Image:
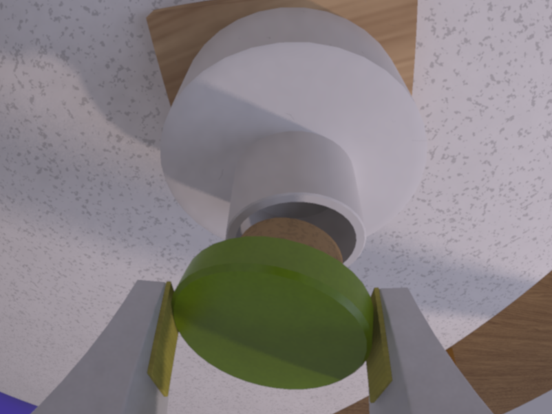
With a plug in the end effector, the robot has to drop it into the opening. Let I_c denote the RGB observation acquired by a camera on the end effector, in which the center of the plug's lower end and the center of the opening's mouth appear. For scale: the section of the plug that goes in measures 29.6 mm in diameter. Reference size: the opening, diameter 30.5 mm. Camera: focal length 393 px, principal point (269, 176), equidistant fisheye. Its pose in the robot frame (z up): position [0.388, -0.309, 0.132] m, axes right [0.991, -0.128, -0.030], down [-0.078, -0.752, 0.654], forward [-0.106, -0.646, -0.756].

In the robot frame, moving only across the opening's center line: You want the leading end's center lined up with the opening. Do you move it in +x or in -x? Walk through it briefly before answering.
Move right ≈ 1.8 mm, along [1.00, -0.08, 0.00]
Move away from the camera ≈ 0.1 mm, along [-0.08, -1.00, 0.00]
x: 1.8 × 1.0 + 0.1 × -0.08 = 1.8 mm
So: +x
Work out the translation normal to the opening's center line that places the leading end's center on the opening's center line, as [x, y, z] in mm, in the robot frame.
[1.8, -0.3, 0.0]
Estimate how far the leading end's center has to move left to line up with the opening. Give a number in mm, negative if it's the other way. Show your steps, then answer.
Leading end at (289, 260), opening at (296, 244)
Gap along the axis ≈ 5.0 mm
Pushed straight in, it lands at (288, 244)
Its miss has a component of 7.1 px left
Scale that way ≈ 3.99 px/mm
Offset = 7.1 / 3.99 = 1.8 mm
So: -1.8
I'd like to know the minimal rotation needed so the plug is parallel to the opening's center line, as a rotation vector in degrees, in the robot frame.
[11, 10, 0]
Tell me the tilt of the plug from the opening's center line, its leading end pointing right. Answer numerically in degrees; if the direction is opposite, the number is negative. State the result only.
10
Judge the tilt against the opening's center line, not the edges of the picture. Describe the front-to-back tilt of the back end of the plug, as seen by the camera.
Leaning toward the camera
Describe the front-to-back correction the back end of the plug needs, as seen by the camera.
Leaning away from the camera
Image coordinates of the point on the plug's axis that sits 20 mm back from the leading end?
(271, 324)
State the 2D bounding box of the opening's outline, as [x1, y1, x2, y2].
[235, 201, 356, 278]
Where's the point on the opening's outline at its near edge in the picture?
(295, 201)
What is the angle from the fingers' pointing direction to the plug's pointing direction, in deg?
14°
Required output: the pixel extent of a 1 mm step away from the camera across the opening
2.5
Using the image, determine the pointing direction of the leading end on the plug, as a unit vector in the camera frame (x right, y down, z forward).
[0.22, -0.51, 0.83]
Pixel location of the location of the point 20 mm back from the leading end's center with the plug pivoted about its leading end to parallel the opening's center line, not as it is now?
(288, 334)
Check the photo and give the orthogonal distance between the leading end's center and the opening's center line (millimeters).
1.8 mm
